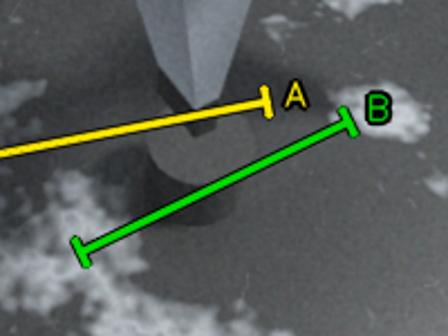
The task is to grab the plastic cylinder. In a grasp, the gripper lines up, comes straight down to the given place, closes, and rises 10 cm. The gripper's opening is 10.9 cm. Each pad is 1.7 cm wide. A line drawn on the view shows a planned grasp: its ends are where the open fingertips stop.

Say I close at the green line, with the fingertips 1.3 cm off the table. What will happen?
It's held firmly, and lifts cleanly.
